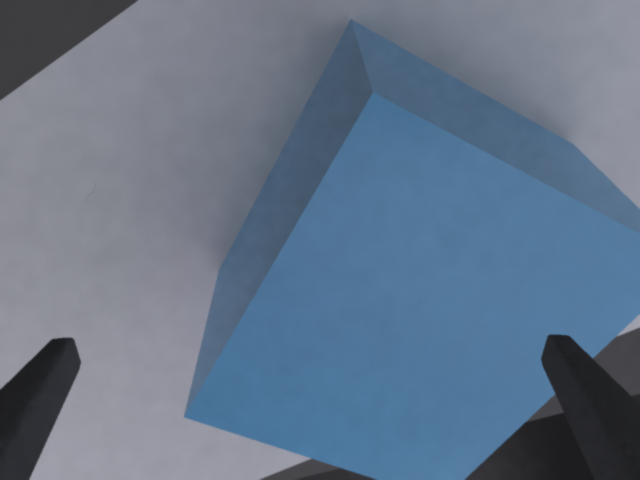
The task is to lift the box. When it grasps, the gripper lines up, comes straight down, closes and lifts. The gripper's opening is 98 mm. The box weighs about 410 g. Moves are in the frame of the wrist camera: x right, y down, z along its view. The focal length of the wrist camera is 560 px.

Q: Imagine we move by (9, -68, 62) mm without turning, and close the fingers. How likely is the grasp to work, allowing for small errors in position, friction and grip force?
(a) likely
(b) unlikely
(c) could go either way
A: b

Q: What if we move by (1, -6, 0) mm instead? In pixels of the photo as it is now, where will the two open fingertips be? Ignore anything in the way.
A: (81, 322) and (547, 319)

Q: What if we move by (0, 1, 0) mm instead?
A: (77, 357) and (544, 354)

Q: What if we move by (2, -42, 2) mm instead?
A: (93, 153) and (551, 152)
